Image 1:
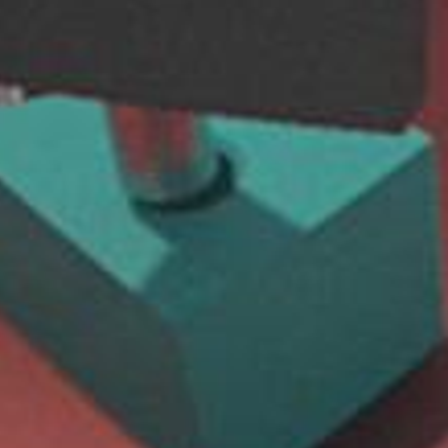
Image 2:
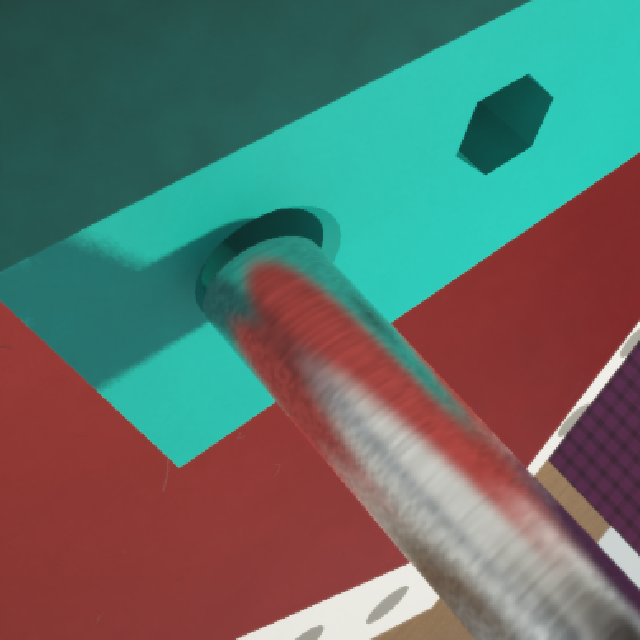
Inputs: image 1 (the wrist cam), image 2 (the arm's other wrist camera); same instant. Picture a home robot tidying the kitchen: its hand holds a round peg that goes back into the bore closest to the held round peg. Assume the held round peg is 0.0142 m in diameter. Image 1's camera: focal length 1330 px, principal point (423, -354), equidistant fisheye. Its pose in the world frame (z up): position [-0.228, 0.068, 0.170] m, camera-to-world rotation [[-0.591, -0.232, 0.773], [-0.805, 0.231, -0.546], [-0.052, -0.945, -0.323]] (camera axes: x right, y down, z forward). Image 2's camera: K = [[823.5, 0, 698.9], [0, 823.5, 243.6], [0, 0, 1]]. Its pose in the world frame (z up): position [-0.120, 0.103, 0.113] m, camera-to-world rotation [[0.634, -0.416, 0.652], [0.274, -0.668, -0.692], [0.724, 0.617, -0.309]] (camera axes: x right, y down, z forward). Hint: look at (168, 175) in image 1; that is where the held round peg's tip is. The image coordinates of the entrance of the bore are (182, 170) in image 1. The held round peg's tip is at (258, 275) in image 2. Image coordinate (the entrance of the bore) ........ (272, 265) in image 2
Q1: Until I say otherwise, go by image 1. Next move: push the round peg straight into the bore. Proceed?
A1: No. Shift the round peg 2.1 mm to the right and 4.2 mm away from the viewer. Then push it straight in.
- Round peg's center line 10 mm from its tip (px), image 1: (157, 120)
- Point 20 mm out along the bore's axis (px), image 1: (160, 60)
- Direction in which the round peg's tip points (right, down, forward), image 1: [0.05, 0.94, 0.32]
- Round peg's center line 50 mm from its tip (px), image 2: (539, 592)
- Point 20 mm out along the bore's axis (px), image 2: (369, 372)
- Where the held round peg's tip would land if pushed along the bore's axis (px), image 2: (243, 258)
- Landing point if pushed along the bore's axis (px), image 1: (171, 191)
